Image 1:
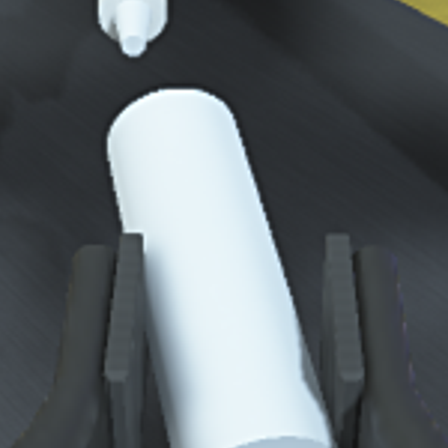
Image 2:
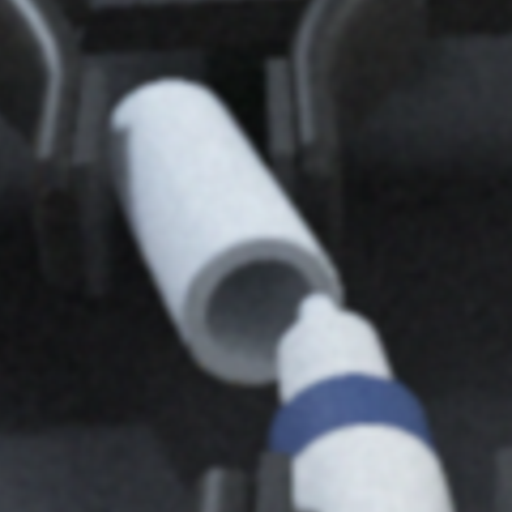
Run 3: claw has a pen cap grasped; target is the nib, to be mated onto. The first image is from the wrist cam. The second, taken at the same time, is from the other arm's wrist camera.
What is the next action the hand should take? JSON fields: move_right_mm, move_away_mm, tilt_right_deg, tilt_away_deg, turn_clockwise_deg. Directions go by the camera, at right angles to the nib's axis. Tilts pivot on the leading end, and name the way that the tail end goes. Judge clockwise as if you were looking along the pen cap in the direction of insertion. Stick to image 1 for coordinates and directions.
{"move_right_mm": -3.3, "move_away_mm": -5.2, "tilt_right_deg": -8, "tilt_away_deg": -6, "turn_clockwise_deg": 0}

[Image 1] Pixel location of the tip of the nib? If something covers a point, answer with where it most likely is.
(133, 45)

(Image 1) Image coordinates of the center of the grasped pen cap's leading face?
(171, 138)

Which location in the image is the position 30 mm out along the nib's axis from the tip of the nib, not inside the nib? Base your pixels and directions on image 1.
(138, 232)

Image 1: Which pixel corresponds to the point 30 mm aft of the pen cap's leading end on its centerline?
(235, 378)

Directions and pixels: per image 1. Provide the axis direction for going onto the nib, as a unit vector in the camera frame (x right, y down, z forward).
[-0.06, -0.65, 0.75]

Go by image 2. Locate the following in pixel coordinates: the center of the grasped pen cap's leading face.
(261, 311)

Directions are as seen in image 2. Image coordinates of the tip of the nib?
(317, 309)

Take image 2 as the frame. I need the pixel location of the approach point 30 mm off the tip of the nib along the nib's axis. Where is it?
(274, 131)

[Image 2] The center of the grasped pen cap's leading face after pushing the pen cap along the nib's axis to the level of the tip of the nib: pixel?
(274, 375)

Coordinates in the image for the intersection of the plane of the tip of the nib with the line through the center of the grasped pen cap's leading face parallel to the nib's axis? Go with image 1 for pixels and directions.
(168, 88)

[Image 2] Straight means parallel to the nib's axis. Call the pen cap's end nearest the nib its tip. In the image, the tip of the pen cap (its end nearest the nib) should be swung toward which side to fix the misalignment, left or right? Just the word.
left

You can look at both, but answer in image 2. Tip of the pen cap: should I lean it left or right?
Left.

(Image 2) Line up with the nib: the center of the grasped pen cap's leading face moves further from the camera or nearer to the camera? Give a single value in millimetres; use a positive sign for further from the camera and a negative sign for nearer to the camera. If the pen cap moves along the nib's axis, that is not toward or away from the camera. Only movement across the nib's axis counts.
-4.7

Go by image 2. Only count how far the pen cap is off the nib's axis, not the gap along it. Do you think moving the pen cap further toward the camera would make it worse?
No
